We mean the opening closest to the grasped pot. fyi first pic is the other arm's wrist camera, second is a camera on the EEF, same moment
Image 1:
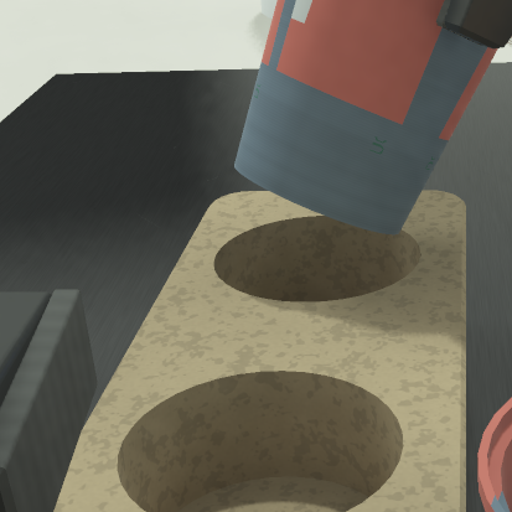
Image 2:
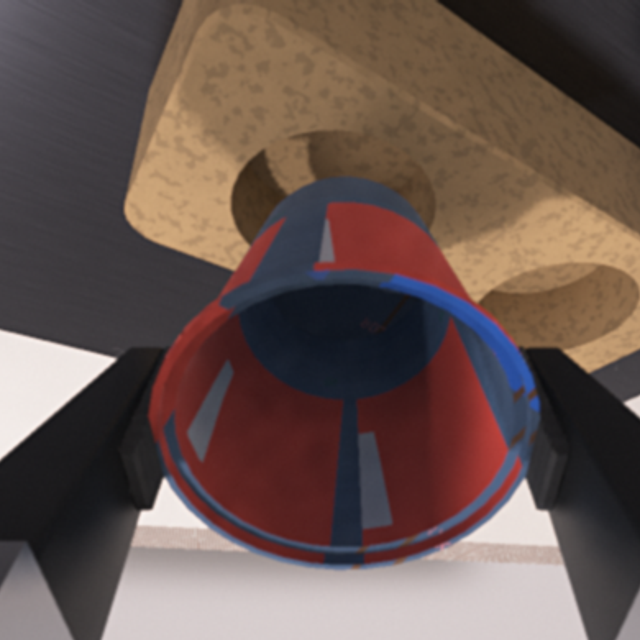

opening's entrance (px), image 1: (317, 255)
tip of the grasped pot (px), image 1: (317, 198)
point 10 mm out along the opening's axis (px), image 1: (314, 208)
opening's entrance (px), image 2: (333, 215)
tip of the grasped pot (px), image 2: (344, 266)
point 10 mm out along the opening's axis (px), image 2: (332, 254)
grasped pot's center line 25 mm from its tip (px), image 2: (344, 330)
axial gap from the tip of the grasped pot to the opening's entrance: 0.0128 m
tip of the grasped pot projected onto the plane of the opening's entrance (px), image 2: (344, 215)
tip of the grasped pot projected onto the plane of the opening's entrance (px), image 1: (321, 259)
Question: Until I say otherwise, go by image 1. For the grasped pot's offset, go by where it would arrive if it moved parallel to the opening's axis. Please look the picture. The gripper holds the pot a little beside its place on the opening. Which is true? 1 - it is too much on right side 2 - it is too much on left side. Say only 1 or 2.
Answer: 1
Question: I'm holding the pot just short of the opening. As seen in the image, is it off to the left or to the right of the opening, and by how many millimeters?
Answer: To the right, 0.9 mm
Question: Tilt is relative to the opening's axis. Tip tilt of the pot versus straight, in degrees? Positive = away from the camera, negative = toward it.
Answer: -12°
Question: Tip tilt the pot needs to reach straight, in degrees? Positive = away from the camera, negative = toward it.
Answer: +12°
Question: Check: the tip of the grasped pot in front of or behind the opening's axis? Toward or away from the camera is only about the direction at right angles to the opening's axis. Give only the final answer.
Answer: in front
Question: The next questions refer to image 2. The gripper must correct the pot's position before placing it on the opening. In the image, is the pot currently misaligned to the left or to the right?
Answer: To the right
